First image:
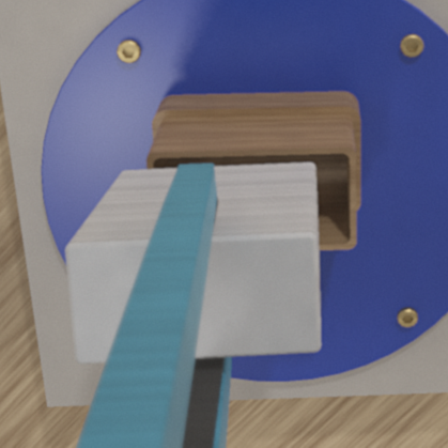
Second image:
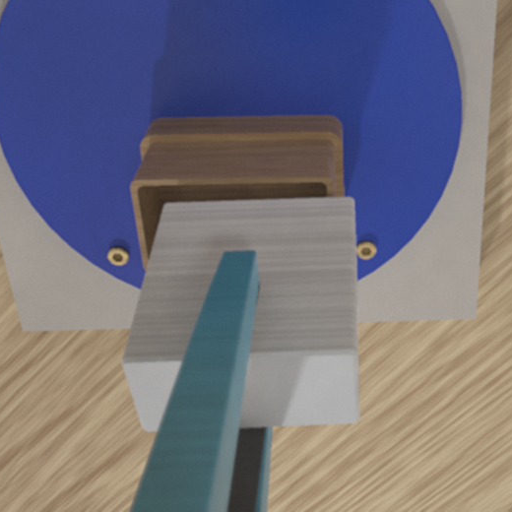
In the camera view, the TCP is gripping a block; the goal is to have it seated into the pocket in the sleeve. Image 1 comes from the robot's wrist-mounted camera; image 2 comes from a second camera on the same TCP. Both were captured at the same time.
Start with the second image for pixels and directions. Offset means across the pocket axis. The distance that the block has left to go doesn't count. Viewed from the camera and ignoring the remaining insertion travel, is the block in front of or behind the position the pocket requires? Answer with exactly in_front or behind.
in_front

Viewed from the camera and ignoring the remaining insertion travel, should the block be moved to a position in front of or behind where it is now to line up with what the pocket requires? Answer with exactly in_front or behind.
behind

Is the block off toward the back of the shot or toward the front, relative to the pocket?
Toward the front

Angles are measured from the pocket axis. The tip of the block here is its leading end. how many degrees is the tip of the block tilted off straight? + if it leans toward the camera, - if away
+9°

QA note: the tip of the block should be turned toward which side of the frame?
Right

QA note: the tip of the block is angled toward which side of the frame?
Left

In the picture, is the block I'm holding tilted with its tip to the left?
Yes

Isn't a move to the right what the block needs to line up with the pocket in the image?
No

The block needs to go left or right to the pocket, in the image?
Left

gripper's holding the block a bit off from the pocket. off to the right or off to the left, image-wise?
to the right
